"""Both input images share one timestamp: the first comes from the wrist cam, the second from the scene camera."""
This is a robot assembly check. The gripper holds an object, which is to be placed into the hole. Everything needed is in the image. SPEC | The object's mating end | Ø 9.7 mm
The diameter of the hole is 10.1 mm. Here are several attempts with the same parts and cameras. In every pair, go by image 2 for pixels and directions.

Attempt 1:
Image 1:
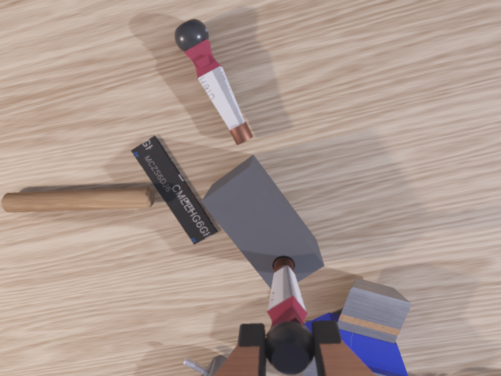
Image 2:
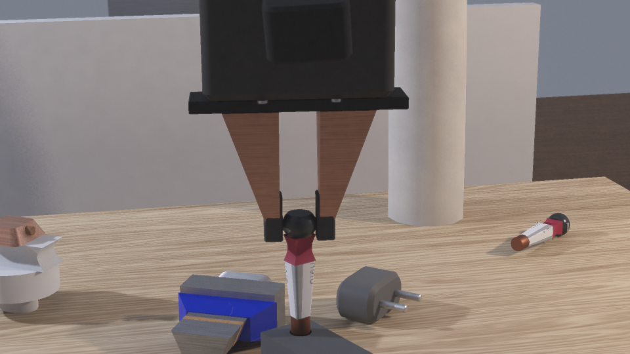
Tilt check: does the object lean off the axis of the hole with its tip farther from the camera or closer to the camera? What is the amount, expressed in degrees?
0.0°
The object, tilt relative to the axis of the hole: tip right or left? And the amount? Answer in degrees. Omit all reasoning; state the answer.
0.0°
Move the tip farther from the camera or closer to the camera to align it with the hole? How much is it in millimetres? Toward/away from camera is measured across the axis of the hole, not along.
0 mm
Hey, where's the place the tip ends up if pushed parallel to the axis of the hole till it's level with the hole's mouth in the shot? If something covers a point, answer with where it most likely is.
(300, 331)

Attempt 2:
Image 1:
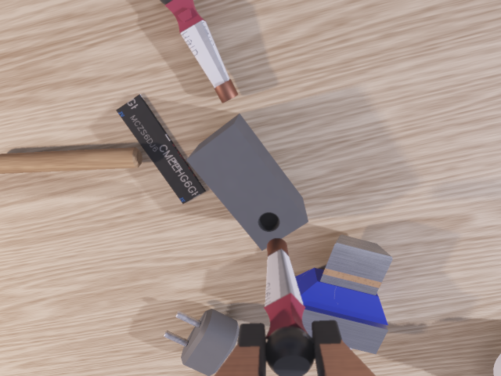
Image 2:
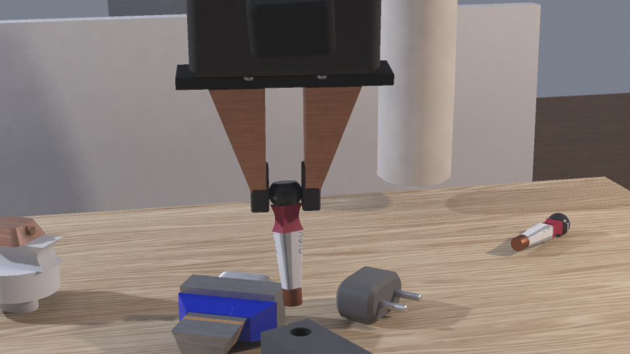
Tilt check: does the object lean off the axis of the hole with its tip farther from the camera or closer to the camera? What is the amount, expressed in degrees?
8.2° closer
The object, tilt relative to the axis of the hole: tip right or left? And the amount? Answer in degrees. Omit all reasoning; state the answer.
3.1° right
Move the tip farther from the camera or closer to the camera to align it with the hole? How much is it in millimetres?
7 mm closer
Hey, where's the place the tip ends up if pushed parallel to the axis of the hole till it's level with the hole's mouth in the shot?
(293, 326)

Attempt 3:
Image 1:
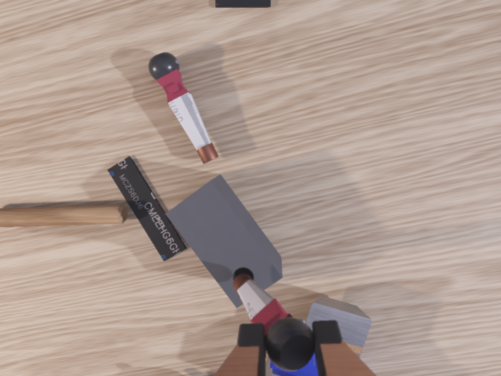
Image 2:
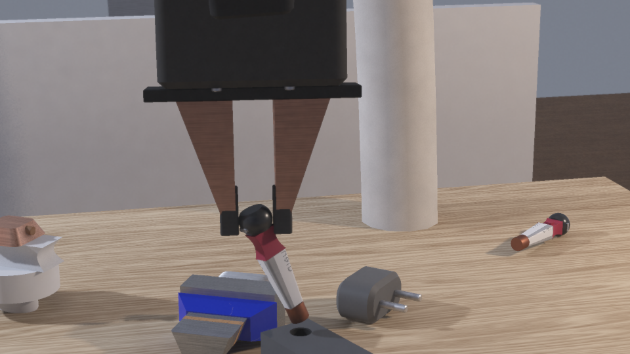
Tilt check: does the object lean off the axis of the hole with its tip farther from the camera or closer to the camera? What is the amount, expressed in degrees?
1.6° farther
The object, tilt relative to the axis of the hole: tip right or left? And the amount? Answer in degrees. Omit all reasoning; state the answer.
21.9° right
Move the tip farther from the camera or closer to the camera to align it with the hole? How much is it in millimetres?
0 mm
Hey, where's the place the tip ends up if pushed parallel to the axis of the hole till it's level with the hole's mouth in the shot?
(300, 331)
